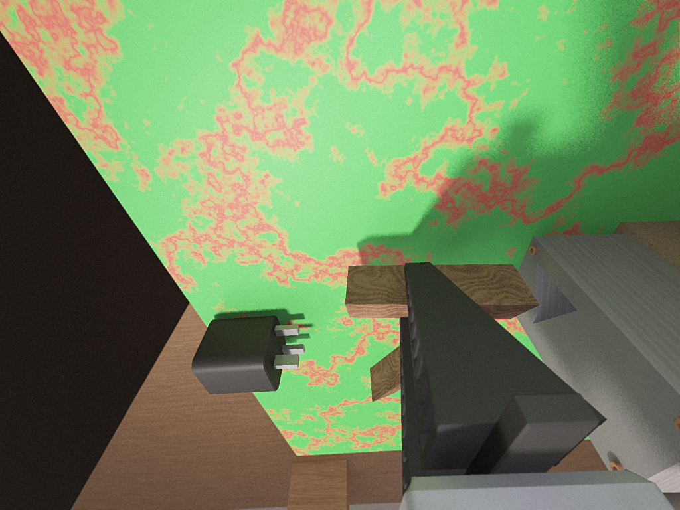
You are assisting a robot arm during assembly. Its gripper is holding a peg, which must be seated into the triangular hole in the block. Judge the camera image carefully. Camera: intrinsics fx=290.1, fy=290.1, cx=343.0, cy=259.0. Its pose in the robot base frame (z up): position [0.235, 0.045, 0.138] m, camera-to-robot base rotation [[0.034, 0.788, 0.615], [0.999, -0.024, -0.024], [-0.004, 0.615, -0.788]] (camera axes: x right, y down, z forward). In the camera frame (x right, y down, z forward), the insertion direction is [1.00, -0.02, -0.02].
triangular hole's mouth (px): [547, 298]
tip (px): [519, 295]
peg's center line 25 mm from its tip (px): [466, 295]
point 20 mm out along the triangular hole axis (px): [506, 299]
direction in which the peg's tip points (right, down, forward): [1.00, -0.01, -0.10]
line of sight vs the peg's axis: 64 deg
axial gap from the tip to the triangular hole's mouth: 15.9 mm
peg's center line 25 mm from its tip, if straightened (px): [468, 296]
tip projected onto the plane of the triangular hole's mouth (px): [553, 295]
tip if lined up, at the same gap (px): [514, 299]
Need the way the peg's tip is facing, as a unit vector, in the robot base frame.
[-0.03, 1.00, 0.07]
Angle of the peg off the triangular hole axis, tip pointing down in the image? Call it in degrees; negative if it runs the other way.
1
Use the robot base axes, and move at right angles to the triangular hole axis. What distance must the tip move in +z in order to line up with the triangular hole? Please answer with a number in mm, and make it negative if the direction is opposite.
-2.2
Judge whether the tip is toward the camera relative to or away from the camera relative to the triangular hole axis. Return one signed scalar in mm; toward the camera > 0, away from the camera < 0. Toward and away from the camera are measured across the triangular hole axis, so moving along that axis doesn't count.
4.8
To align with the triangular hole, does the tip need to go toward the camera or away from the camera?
away
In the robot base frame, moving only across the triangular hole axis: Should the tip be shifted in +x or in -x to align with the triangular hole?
+x
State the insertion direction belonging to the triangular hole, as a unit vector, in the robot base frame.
[0.00, 1.00, 0.00]
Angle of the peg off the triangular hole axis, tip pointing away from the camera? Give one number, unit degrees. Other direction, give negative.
-4
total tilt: 4 deg
